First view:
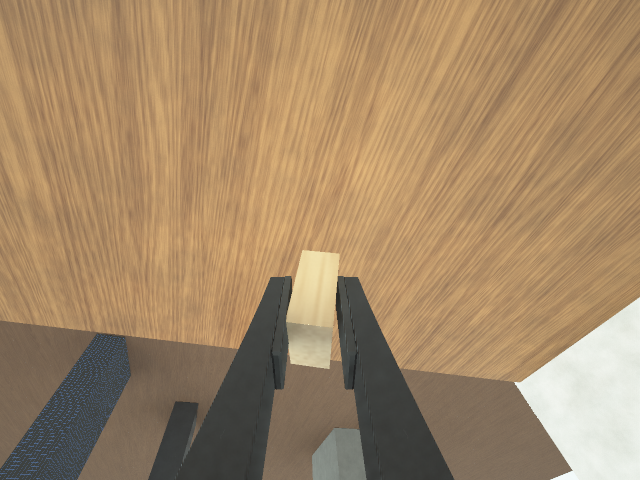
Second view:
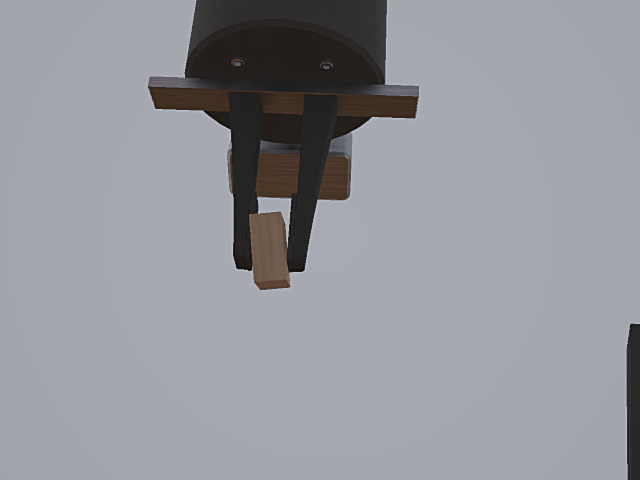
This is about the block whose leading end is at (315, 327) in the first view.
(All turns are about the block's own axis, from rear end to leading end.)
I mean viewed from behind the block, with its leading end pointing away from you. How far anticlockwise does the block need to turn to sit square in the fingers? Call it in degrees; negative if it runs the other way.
8
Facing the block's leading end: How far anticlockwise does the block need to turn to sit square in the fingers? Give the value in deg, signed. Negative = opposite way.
-8
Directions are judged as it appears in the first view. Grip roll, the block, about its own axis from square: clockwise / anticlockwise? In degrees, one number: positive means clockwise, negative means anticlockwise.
8
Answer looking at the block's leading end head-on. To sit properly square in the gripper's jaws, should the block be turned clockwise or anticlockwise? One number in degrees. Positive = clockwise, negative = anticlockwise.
8
